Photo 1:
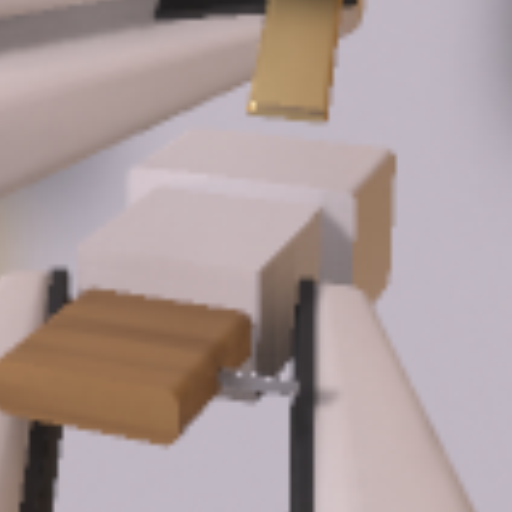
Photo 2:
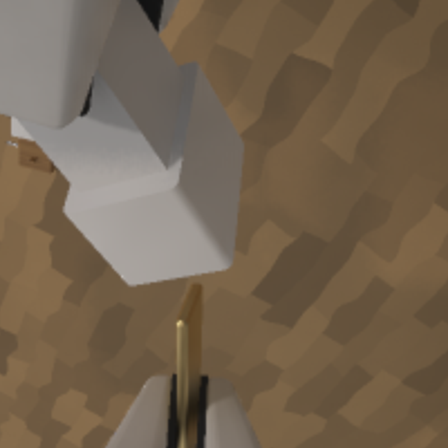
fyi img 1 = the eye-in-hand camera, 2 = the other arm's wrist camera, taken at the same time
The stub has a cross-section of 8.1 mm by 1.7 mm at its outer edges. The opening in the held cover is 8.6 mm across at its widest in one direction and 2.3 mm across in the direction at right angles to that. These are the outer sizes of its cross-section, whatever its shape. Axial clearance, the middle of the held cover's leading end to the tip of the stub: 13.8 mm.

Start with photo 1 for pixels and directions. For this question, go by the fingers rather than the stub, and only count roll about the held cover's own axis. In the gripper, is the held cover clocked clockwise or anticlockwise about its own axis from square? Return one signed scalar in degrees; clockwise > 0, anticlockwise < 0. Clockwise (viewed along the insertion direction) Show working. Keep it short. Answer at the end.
Across its leading end, its midline runs from (187, 194) to (393, 220)
Square in the fingers, that would run from (187, 191) to (393, 222)
So it's rolled about 1° anticlockwise
Final answer: -1

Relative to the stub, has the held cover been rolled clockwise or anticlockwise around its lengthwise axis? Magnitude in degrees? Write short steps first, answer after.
Across its leading end, its midline runs from (187, 194) to (393, 220)
Matched to the stub, that would run from (188, 182) to (392, 232)
So it's rolled about 7° anticlockwise
Final answer: 7° anticlockwise

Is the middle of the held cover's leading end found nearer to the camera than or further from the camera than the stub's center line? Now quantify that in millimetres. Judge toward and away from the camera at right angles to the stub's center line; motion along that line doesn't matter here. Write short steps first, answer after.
Photo 1: leading end at (288, 207), stub at (286, 115)
Photo 2: leading end at (188, 211), stub at (189, 301)
Let g be the gap along the axis, d the offset away from photo 1's camera, and s the offset to the right in photo 1
s ≈ 1.5 mm
In photo 1 it looks 8.1 mm out along the axis: 0.63 g + 0.78 d - 0.01 s = 8.1
In photo 2 it looks 10.7 mm out along the axis: 0.69 g - 0.24 d + 0.68 s = 10.7
Solving: g = 13.8 mm, d = -0.7 mm
Final answer: 0.7 mm nearer

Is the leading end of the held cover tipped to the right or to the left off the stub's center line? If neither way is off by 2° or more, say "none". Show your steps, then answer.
Leading end at (288, 207)
30 mm back along its center line: (161, 328)
If it were straight, that would be at (246, 468)
The difference has a component of 105.1 px to the left
At about 13.44 px/mm, that's 105.1 / 13.44 = 7.8 mm
Its back end leans asin(7.8 / 30) = 15° that way, so its leading end points to the right
Final answer: Right

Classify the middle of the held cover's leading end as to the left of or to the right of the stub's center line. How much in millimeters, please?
1.5 mm right

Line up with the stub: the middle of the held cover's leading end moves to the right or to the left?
Left

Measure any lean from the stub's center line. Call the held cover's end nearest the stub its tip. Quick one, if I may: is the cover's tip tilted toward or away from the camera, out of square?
Away

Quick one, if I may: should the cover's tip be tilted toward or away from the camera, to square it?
Toward

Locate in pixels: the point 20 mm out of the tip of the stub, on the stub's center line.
(263, 257)

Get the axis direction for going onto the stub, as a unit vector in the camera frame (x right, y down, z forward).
[0.18, -0.61, 0.77]

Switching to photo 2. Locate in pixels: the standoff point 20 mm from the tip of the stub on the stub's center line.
(189, 178)

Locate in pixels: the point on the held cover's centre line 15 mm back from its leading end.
(127, 124)

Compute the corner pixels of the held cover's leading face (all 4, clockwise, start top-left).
(152, 165), (245, 141), (233, 270), (126, 288)

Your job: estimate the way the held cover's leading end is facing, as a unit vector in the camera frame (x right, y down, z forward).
[0.46, 0.56, 0.69]

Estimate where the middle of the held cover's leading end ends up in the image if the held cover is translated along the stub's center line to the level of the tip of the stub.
(188, 292)

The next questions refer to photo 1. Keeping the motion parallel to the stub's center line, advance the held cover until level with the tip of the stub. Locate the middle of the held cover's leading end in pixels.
(302, 112)

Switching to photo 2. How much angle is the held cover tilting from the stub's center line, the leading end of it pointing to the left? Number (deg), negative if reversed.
-25

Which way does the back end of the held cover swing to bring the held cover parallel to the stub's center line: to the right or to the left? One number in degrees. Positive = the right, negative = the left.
25
